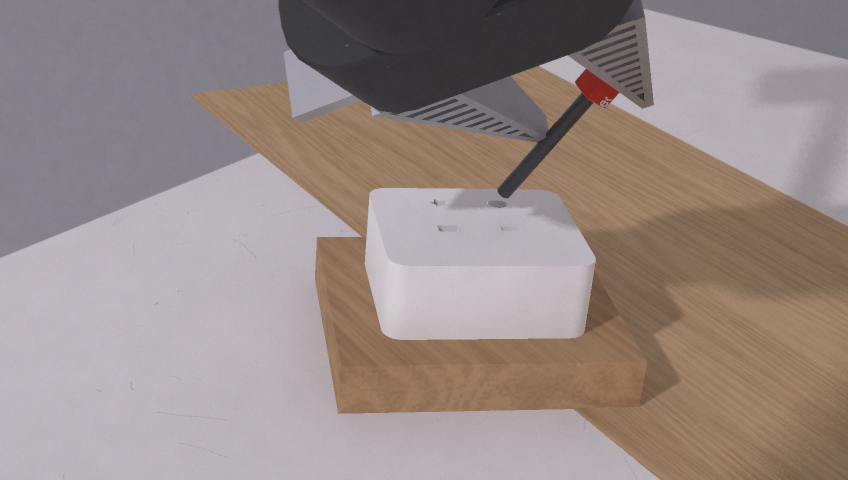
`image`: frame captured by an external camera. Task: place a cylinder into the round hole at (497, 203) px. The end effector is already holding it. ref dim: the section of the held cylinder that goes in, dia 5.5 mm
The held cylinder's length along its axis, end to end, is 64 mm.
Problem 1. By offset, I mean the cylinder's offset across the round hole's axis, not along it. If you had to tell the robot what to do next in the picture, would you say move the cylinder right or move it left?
I'd say move it left.
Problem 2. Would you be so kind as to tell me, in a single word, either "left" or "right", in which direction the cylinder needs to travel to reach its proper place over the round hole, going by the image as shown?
left
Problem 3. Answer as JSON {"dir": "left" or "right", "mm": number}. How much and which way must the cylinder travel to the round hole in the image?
{"dir": "left", "mm": 1.4}
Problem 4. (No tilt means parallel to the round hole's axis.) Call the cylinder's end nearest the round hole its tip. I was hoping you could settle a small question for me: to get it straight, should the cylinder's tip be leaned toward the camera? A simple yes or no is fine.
Yes
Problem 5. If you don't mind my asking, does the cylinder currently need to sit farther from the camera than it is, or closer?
farther
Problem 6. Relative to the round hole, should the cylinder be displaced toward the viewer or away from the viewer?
Away from the viewer
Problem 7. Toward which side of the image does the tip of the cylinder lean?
Left
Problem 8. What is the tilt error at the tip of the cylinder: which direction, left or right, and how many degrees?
Left, 30°
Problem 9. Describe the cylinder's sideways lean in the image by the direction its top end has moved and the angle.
Right, 30°
